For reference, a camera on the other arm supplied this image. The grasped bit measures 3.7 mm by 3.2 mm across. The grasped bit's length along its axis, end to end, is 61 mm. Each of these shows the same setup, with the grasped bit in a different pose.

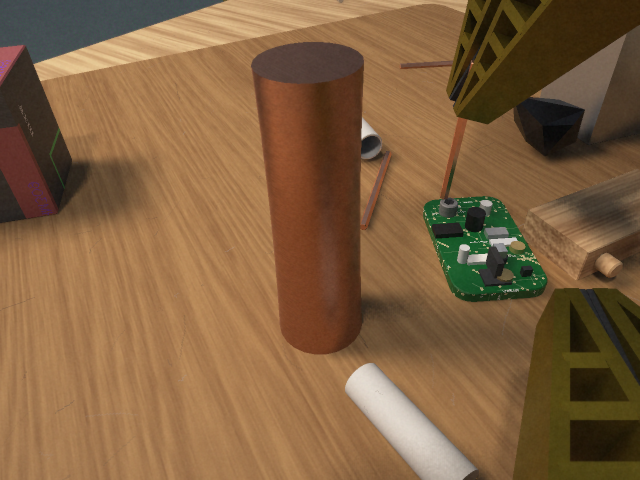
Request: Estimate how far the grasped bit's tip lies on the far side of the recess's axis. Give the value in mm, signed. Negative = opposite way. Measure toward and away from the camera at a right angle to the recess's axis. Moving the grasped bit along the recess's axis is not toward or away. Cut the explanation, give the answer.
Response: 2
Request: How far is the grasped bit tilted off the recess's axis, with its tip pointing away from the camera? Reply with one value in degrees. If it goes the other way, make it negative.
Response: 9.3

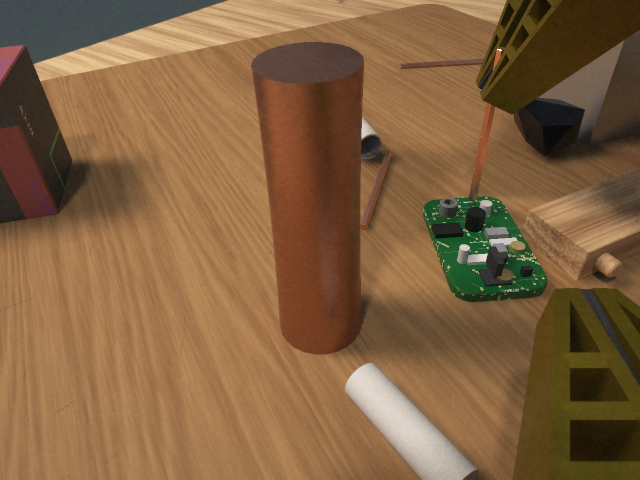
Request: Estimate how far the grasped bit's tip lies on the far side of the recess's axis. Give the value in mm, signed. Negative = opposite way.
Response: 5
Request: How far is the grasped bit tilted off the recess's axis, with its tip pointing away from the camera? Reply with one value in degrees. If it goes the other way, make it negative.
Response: 0.0

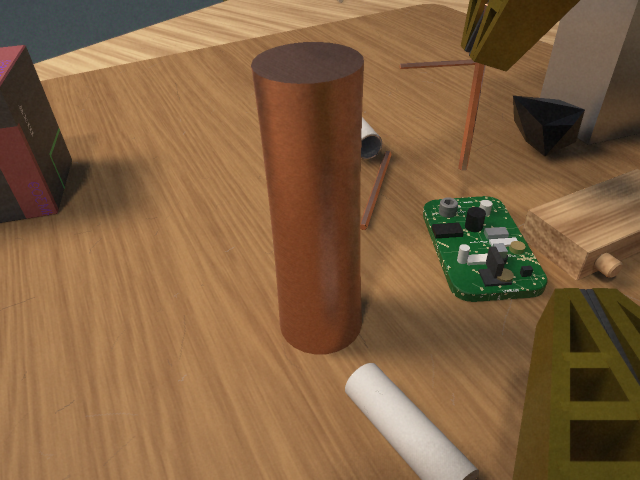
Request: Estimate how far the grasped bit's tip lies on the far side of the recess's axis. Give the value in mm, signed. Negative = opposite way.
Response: 4
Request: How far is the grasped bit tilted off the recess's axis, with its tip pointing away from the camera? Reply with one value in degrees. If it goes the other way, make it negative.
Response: 0.8

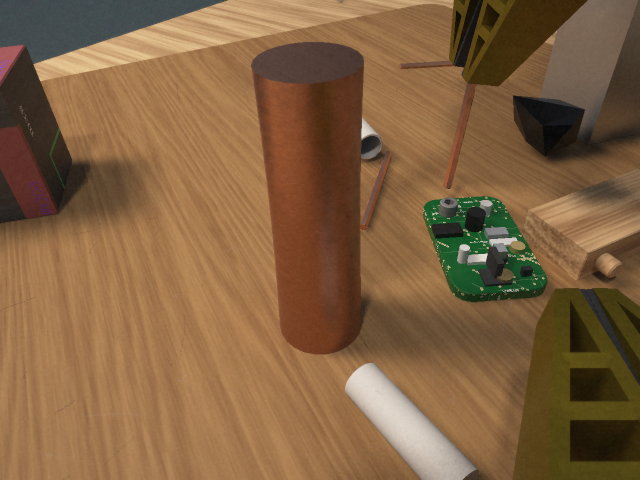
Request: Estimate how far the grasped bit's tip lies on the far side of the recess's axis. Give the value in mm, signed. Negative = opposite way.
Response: -1
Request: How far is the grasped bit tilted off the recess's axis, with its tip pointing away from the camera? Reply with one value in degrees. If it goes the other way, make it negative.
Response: -10.4

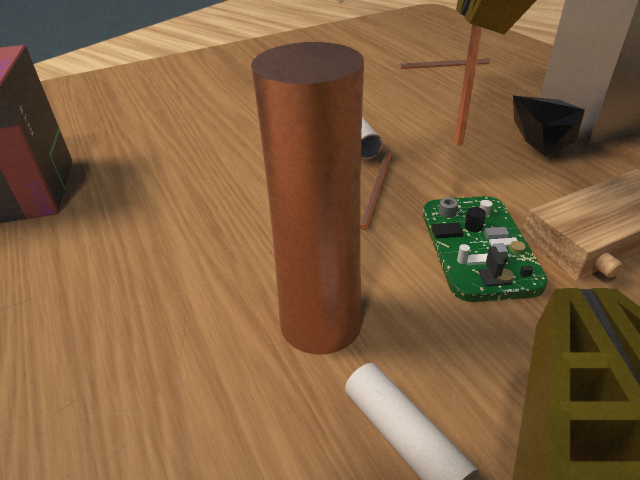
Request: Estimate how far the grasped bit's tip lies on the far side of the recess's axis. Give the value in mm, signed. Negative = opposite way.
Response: 0
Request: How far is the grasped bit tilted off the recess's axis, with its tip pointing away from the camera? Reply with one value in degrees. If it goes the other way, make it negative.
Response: 0.0

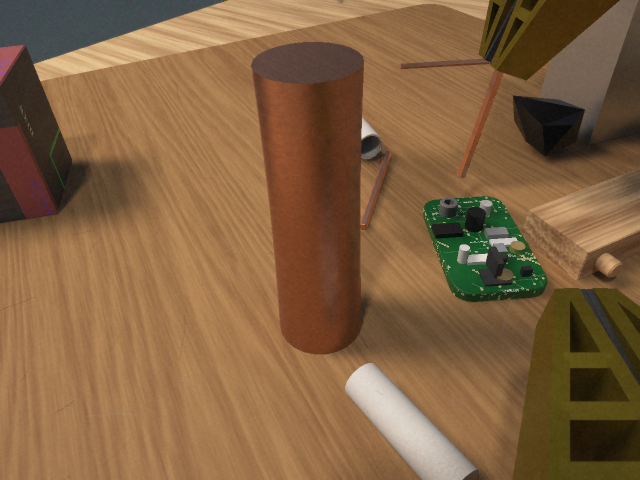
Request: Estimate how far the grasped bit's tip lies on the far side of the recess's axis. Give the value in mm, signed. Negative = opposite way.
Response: 2
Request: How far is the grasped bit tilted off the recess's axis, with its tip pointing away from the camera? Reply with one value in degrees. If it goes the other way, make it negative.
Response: -3.4

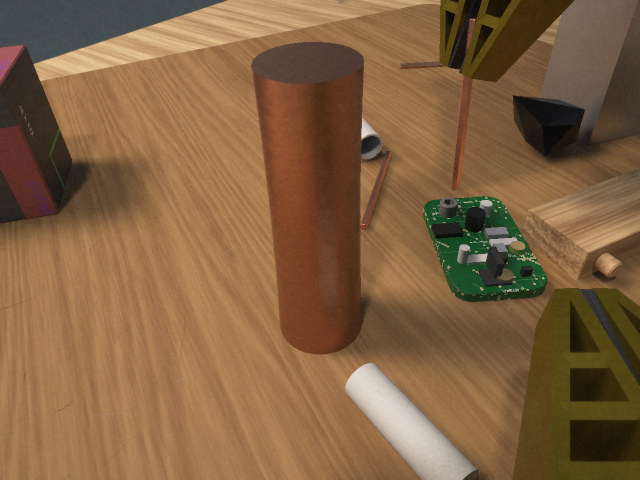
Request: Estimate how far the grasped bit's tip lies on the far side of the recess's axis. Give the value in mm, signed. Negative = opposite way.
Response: -5
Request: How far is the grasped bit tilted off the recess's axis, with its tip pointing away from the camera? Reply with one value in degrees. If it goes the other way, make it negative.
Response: -7.1

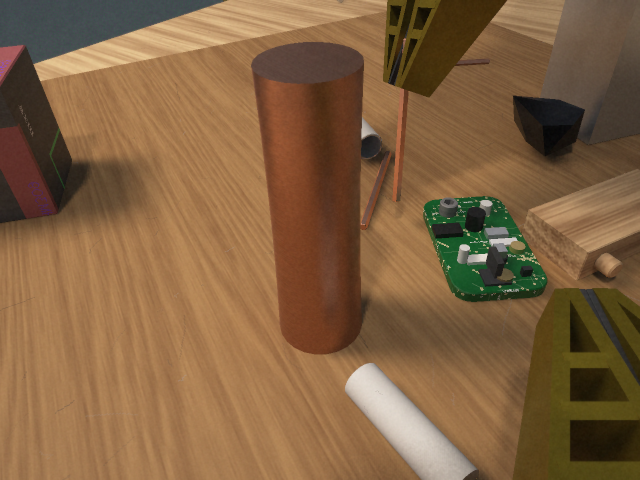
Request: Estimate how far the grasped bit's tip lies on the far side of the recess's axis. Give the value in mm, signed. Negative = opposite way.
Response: -6
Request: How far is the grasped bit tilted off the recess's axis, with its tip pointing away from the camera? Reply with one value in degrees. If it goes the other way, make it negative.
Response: -13.2
